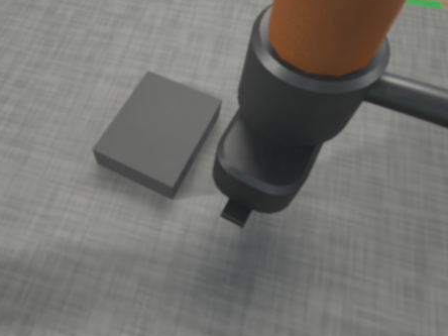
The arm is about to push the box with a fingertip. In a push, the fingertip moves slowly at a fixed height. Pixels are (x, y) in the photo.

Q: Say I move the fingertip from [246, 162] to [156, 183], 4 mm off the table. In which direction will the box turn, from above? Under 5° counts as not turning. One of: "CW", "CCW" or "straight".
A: CW
